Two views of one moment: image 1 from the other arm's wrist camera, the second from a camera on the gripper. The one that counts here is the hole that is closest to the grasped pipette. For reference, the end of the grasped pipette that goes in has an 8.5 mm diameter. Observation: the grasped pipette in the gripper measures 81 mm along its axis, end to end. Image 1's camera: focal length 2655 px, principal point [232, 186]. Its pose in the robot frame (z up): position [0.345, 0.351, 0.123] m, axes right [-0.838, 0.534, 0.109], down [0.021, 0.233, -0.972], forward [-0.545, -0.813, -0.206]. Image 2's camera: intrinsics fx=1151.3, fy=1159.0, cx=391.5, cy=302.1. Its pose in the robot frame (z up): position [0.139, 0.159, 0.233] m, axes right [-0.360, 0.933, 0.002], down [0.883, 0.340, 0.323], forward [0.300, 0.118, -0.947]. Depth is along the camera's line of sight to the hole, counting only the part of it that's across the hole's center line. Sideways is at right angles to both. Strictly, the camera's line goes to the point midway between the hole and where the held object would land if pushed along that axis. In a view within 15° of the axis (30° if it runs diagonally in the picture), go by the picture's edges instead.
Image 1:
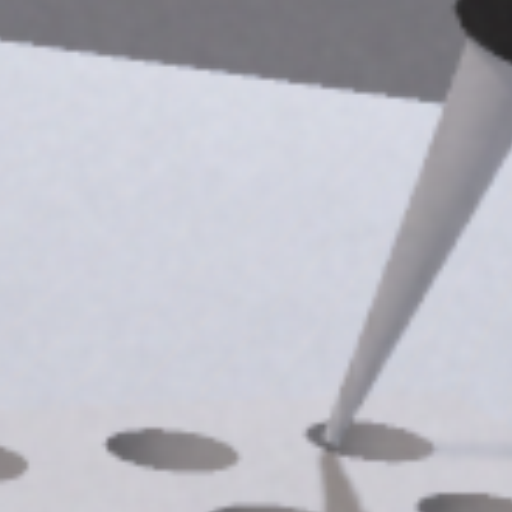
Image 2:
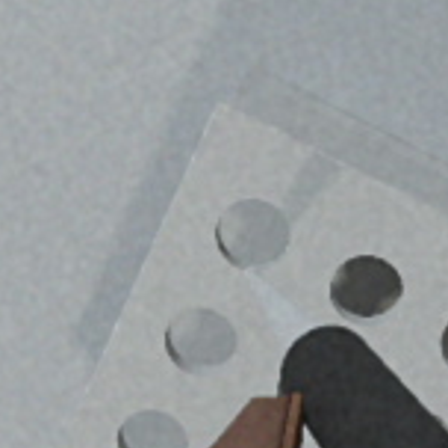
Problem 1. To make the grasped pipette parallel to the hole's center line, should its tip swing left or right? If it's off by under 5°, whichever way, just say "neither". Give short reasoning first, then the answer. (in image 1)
Tip at [331, 439]
30 mm back along its center line: [457, 171]
If it were straight, that would be at [369, 129]
The difference has a component of 92.2 px right
At about 11.0 px/mm, that's 92.2 / 11.0 = 8.4 mm
Its tail end leans asin(8.4 / 30) = 16° that way, so its tip points left
So: Right

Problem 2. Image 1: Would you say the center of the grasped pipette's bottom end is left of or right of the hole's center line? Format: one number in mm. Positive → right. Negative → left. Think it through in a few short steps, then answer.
Tip at [331, 439], hole at [370, 440]
Gap along the axis ≈ 1.1 mm
Pushed straight in, it lands at [329, 450]
Its miss has a component of 38.7 px left
Scale that way ≈ 10.49 px/mm
Offset = 38.7 / 10.49 = 3.7 mm
So: -3.7

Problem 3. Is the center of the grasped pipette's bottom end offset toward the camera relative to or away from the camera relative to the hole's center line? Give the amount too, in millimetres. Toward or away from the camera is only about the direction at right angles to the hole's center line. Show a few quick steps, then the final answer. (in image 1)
Image 1: tip at [331, 439], hole at [370, 440]
Image 2: tip at [249, 272], hole at [253, 235]
Let g be the gap along the axis, d the offset away from image 1's camera, and s the offset to the right in image 1
s ≈ -3.7 mm
In image 1 it looks -0.3 mm out along the axis: 0.96 g + 0.29 d = -0.3
In image 2 it looks 1.8 mm across the axis (right is positive): -0.83 d + 0.56 s = 1.8
Solving: g = 1.1 mm, d = -4.7 mm
So: Toward, 4.7 mm

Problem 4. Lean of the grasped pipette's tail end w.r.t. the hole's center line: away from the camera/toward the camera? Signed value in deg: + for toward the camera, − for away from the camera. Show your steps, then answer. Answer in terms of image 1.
If it were straight, the grasped pipette would be seen about 73° from end-on
It's seen about 62° from end-on
Its tail end leans 73 - 62 = 11° toward the camera, so its tip points away from the camera
So: 11
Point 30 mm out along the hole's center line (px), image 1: [408, 136]
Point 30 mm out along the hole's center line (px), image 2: [229, 292]
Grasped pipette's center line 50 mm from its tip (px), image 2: [339, 387]
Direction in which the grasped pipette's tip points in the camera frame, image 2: [-0.34, -0.32, 0.88]
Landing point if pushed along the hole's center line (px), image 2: [250, 270]
